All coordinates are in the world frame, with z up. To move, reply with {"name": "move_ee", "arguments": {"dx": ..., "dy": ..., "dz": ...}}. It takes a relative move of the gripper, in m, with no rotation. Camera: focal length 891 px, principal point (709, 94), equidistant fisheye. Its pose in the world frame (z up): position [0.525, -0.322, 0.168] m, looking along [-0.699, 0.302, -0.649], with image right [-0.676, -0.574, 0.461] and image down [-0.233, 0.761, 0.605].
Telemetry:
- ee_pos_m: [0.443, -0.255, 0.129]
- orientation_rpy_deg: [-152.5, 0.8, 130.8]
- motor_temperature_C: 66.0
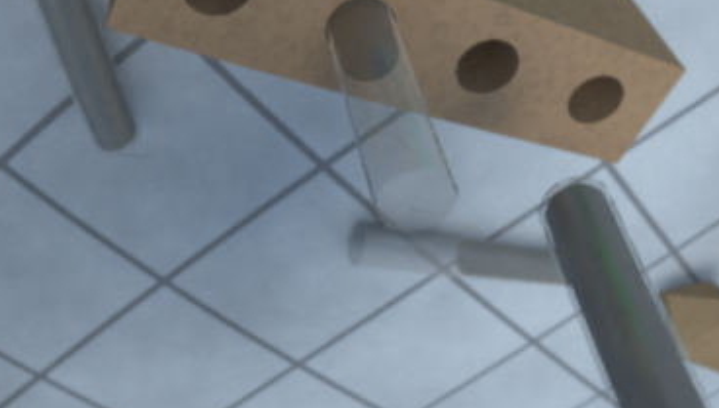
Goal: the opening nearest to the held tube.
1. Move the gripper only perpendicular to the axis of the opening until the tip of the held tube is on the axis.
{"name": "move_ee", "arguments": {"dx": 0.002, "dy": 0.002, "dz": 0.000}}
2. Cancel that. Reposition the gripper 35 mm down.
{"name": "move_ee", "arguments": {"dx": 0.000, "dy": 0.000, "dz": -0.035}}
